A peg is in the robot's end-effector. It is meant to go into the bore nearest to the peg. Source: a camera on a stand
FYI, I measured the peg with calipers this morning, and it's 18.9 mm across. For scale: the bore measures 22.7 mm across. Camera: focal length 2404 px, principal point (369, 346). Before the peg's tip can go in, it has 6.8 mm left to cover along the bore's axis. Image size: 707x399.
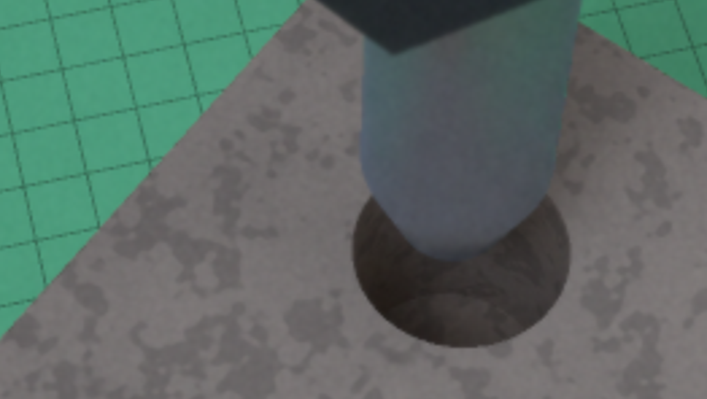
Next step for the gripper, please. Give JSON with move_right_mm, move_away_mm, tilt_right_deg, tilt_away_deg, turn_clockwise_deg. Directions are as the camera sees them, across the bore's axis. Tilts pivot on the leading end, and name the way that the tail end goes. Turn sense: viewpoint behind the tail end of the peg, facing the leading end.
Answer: {"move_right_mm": 1.3, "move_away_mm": -0.3, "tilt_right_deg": 0, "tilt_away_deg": 0, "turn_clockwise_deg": 0}

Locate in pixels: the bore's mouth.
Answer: (461, 249)

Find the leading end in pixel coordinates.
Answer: (452, 213)

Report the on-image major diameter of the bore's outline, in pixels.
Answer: 219 px

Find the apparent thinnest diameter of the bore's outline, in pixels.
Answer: 190 px

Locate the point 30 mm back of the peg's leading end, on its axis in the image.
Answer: (467, 46)

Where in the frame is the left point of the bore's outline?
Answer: (352, 239)

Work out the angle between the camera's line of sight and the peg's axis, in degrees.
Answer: 30°

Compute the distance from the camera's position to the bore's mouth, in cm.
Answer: 24.9 cm

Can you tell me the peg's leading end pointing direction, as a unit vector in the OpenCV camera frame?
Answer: [-0.02, 0.45, 0.89]

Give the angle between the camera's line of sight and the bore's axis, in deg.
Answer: 29°

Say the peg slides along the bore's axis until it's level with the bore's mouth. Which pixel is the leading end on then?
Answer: (448, 246)
